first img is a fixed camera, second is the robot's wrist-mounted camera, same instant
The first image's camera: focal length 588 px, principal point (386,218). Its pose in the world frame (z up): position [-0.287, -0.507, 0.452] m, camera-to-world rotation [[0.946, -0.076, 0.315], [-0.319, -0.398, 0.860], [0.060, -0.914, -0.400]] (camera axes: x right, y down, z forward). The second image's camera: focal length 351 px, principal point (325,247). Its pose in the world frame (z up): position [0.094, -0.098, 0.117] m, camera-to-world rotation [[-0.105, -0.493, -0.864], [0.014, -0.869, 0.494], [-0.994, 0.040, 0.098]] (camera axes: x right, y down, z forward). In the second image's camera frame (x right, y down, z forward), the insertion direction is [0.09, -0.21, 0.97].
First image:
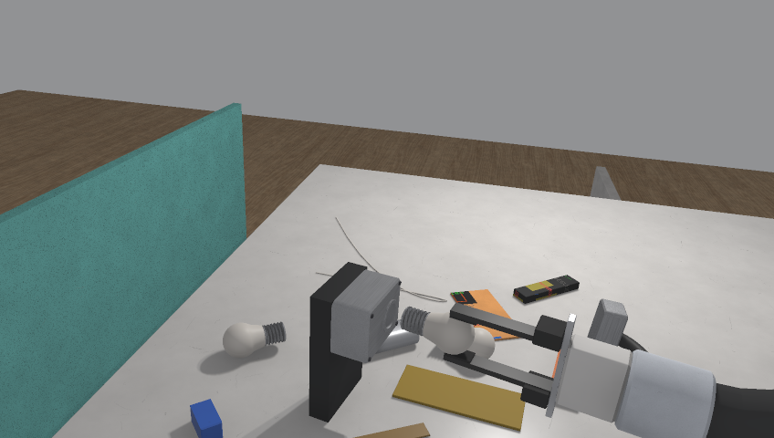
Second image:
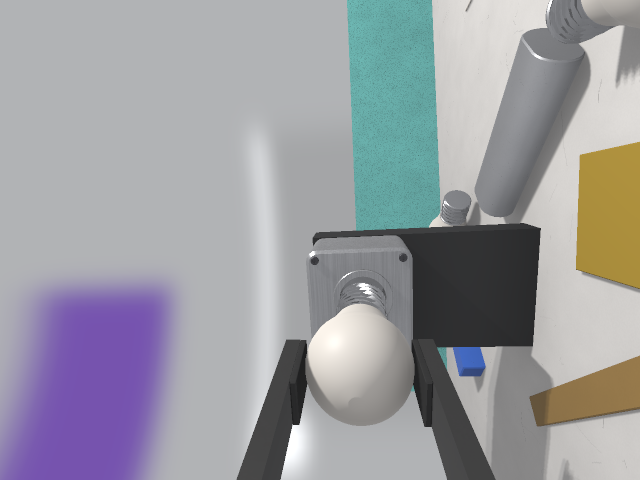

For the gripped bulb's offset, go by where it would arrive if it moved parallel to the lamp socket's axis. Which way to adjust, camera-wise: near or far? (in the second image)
Far.
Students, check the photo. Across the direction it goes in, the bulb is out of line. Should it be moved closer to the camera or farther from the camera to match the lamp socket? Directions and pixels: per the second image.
Farther
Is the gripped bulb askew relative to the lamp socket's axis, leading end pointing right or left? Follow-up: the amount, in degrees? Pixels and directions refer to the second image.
Right, 2°
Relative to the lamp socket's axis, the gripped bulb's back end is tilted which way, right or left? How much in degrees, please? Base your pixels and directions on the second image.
Left, 2°
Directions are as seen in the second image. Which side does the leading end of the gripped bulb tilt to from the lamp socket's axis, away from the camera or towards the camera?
Towards
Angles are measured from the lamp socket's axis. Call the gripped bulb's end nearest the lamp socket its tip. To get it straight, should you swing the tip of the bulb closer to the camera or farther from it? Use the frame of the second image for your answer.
farther
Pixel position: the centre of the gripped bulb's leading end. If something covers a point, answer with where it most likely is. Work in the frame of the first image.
(405,317)
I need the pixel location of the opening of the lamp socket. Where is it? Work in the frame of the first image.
(390,316)
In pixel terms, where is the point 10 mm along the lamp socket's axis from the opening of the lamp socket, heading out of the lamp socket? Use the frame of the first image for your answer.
(399,318)
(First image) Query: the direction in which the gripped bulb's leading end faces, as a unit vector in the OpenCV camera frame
[-0.88, -0.20, 0.44]
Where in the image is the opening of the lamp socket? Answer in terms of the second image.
(363,299)
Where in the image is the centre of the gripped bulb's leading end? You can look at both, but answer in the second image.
(362,303)
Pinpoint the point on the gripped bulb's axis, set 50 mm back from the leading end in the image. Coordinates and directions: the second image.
(359,360)
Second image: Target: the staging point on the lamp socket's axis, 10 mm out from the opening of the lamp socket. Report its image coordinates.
(363,305)
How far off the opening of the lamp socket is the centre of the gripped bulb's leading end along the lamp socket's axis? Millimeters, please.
15.1 mm
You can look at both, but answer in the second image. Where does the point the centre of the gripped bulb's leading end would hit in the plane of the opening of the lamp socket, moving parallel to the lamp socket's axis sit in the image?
(361,293)
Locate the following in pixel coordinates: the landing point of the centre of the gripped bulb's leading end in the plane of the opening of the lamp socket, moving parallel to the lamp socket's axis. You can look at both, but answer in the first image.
(392,314)
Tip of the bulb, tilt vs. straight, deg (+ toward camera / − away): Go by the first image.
-6°
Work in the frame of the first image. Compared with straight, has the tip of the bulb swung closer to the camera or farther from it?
farther
